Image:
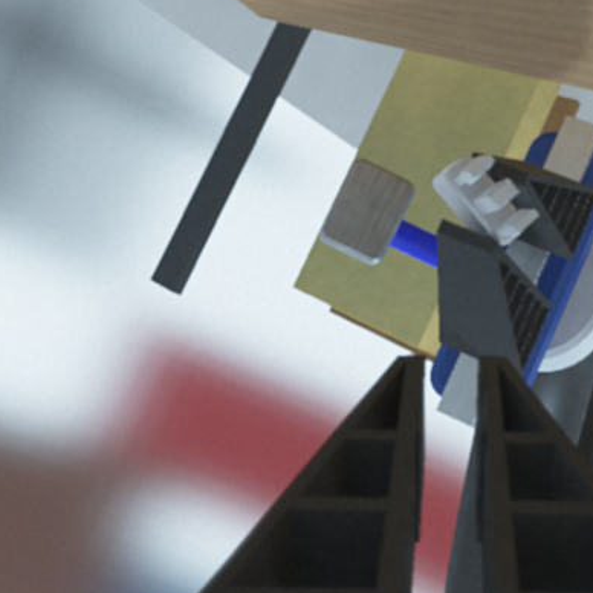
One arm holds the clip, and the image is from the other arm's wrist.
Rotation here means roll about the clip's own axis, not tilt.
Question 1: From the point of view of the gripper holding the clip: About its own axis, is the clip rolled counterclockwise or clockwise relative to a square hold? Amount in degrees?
25° counterclockwise
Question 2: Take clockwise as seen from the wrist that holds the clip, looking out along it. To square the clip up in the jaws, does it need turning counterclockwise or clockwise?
Clockwise
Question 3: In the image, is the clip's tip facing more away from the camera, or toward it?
Toward
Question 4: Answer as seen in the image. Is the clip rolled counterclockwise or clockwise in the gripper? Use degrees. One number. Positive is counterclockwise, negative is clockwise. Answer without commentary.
-25
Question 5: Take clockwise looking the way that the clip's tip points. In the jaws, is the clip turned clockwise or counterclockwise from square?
Counterclockwise
